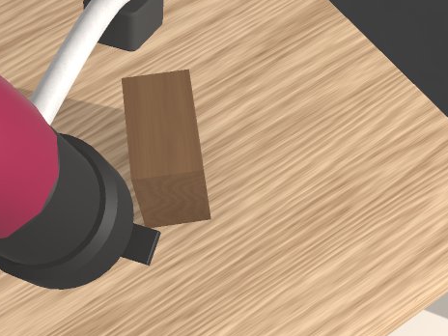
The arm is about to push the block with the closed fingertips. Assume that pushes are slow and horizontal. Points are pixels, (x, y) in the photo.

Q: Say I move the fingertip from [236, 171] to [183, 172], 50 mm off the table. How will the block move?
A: It slides, and turns clockwise by about 25° (seen from above).

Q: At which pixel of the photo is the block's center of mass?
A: [167, 150]

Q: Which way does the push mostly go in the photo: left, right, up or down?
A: left
